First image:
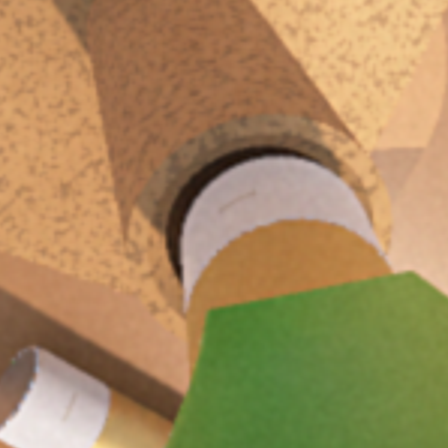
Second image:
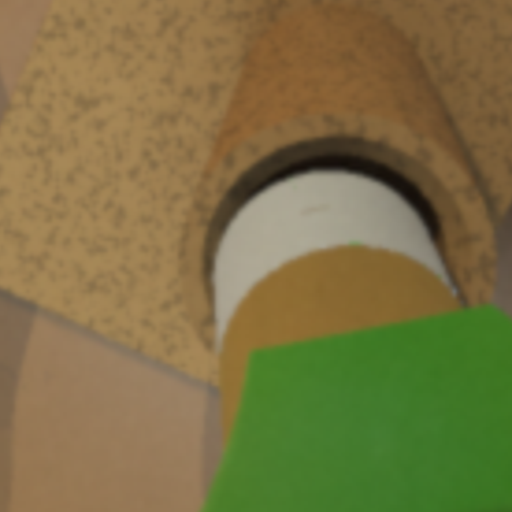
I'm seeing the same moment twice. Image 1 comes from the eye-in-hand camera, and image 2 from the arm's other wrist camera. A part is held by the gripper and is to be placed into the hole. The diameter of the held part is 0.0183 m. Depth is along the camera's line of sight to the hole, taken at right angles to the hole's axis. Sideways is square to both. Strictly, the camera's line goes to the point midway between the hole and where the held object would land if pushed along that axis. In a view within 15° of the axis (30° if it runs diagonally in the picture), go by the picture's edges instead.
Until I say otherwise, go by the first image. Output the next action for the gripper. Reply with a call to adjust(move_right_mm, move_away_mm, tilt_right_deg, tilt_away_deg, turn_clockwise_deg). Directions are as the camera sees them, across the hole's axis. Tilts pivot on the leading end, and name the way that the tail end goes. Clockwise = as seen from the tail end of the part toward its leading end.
adjust(-1.0, -0.3, 4, 6, 0)
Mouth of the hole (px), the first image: [262, 241]
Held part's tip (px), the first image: [275, 245]
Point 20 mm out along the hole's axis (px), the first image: [310, 352]
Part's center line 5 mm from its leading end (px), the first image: [281, 266]
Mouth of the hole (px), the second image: [337, 269]
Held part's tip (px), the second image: [324, 275]
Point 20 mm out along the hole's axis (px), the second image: [338, 362]
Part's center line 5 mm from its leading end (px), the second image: [331, 300]
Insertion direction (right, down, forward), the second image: [0.11, -0.27, 0.96]
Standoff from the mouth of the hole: 1 mm
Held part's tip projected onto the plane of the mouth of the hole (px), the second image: [324, 270]
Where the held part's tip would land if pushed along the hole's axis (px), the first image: [272, 239]

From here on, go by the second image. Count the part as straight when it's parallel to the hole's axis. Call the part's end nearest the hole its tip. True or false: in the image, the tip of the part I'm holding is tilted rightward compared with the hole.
False
